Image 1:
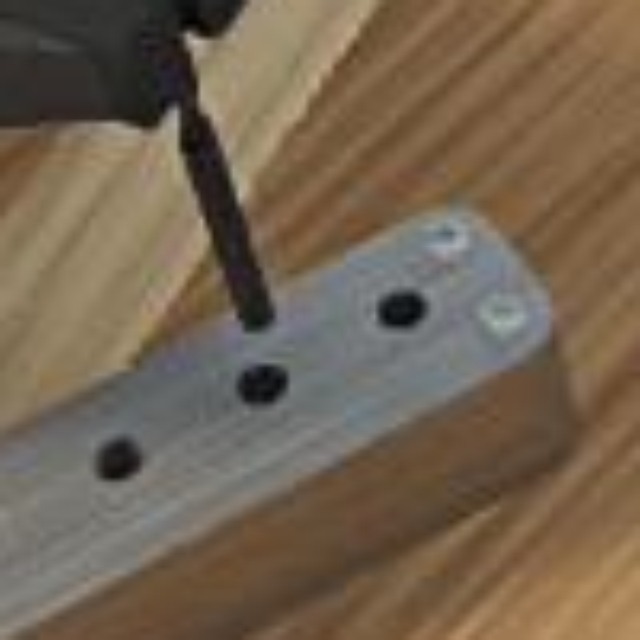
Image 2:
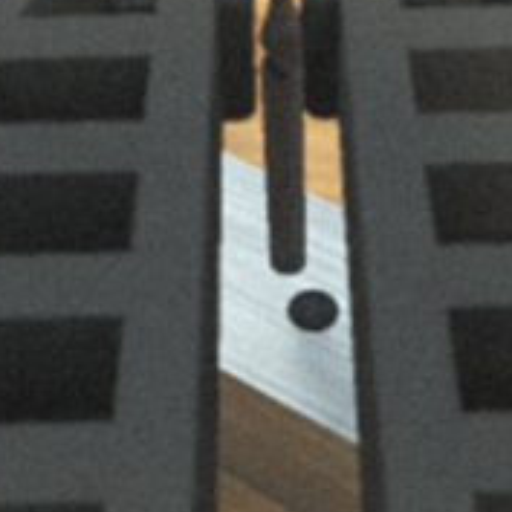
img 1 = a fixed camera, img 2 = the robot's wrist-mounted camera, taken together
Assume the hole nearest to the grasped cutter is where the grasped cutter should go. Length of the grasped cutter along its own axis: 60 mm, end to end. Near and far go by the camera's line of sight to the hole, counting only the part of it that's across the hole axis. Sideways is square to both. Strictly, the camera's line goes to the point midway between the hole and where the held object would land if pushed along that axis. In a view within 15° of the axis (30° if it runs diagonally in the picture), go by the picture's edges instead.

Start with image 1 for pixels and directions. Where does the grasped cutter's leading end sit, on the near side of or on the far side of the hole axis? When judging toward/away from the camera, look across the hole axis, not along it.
Far side
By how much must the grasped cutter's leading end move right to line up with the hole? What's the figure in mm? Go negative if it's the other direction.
-2
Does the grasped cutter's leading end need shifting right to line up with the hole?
No
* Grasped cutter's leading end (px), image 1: (258, 320)
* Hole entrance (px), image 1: (262, 384)
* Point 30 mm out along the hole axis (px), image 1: (195, 196)
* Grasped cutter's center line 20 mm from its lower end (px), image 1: (215, 192)
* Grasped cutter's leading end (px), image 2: (288, 262)
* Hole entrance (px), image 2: (313, 310)
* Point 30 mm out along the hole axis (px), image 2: (312, 101)
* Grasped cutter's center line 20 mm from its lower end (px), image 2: (283, 120)
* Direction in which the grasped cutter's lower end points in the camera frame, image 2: [0.02, 0.78, 0.62]
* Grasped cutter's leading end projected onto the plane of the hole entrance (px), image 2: (288, 310)
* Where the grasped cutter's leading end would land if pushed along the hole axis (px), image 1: (274, 366)
